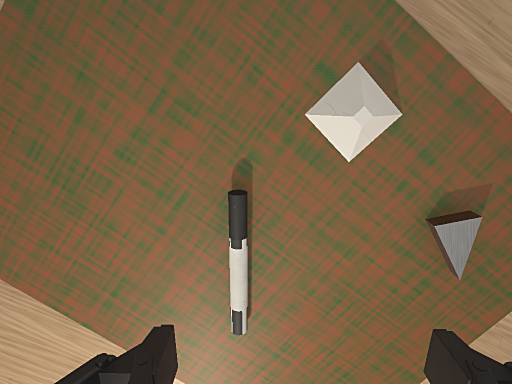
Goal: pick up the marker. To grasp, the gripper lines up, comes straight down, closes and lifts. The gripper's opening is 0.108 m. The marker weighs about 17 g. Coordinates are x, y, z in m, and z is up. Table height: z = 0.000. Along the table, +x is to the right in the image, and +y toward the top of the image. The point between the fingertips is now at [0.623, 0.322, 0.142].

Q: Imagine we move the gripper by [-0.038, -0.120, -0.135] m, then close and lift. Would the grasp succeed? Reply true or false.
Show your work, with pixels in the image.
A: Open fingertips: [185, 332] and [294, 334]
Their height above the table: 0.007 m
Way in: clear.
The fingers overlap it by 0.009 m from their tips.
Width at the pads: 0.015 m
Once gripped, the pads press on it head-on.
Weight: about 17 g
Center of mass: [238, 265], 0.069 m horizontally from the middle of where it's gripped
The pads can hold that.
Answer: true

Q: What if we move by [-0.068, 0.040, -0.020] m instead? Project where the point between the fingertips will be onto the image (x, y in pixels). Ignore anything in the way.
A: [150, 242]

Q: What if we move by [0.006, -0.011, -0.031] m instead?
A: [303, 318]

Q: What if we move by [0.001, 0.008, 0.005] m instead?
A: [305, 342]

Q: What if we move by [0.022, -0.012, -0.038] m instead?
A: [330, 312]

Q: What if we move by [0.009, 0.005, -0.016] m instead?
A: [317, 314]

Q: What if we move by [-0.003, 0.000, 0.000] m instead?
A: [294, 349]

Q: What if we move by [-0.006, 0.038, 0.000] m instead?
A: [289, 272]

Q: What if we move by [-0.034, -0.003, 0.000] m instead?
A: [222, 352]
